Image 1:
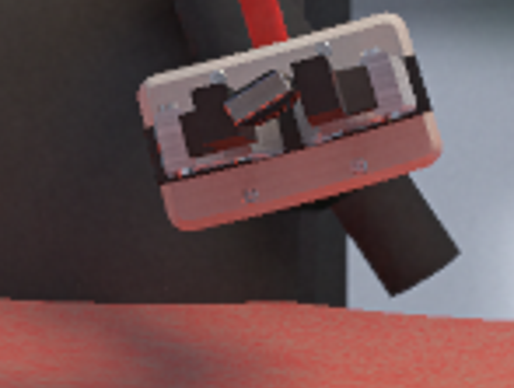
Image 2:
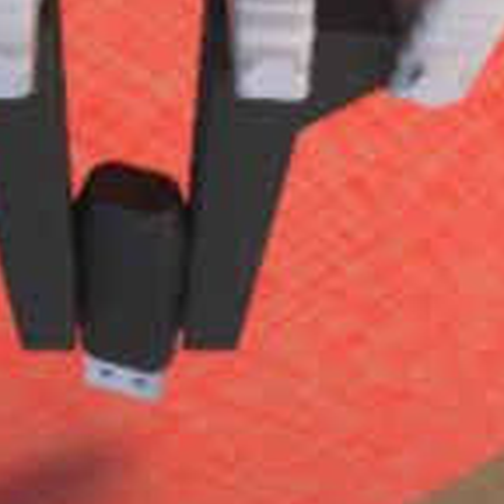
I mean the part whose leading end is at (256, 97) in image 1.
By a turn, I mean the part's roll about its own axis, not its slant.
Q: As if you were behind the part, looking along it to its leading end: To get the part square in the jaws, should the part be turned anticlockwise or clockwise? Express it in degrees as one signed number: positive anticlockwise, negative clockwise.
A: 17
